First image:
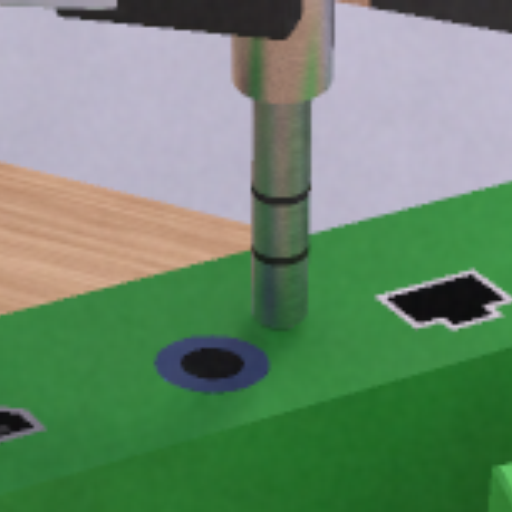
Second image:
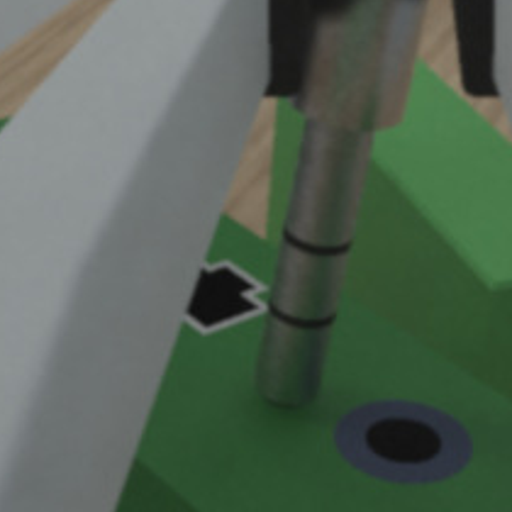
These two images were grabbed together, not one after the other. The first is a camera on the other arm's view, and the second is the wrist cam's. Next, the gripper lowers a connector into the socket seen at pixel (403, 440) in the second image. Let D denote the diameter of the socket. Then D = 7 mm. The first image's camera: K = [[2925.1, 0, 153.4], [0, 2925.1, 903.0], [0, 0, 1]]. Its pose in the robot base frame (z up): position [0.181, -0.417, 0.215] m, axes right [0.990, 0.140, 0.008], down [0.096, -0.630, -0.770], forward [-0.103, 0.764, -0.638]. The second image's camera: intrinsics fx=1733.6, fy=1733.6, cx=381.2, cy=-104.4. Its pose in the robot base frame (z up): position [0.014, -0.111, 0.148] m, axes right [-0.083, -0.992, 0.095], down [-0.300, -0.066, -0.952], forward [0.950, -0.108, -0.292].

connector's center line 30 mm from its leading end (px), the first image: (282, 77)

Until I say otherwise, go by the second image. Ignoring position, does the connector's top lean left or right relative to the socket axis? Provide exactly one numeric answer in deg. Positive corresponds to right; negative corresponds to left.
6

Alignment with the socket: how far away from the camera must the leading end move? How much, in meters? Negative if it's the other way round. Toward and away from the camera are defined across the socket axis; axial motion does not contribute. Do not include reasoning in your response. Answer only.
-0.0049

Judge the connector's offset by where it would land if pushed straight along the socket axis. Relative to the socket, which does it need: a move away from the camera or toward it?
toward
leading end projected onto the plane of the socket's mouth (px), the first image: (279, 321)
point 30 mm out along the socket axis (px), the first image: (218, 106)
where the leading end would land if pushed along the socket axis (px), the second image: (283, 396)
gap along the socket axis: 0.0004 m
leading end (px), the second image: (284, 393)
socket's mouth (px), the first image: (212, 363)
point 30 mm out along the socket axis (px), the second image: (437, 138)
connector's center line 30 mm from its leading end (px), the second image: (345, 103)
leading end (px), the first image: (279, 318)
